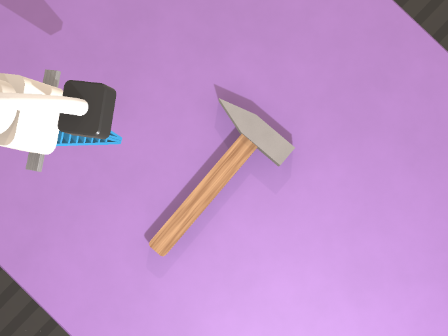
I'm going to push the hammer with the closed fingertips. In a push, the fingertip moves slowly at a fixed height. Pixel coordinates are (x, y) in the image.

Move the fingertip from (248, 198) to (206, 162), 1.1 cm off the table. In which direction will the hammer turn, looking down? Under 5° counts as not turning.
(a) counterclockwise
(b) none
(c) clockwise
c
